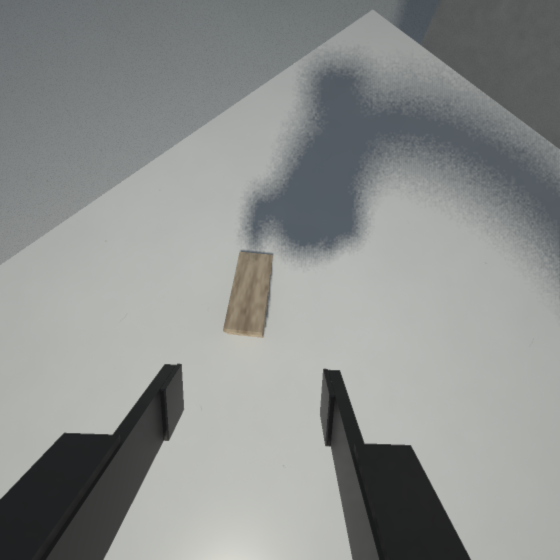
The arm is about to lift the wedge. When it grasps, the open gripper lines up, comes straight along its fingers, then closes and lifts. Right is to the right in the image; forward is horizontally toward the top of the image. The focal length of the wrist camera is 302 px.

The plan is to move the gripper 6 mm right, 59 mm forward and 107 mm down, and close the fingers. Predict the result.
A finger hits the wedge on the way in.
